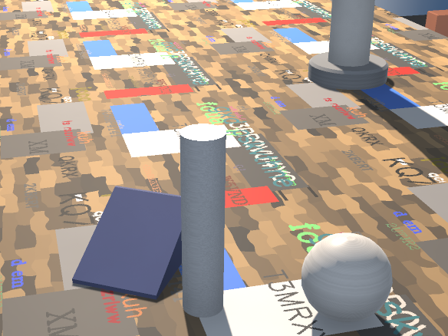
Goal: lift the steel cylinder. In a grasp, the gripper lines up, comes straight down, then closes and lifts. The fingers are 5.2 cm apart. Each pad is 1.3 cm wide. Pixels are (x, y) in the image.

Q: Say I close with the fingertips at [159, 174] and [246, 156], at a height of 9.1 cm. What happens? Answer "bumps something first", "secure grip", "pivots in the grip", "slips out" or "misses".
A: secure grip
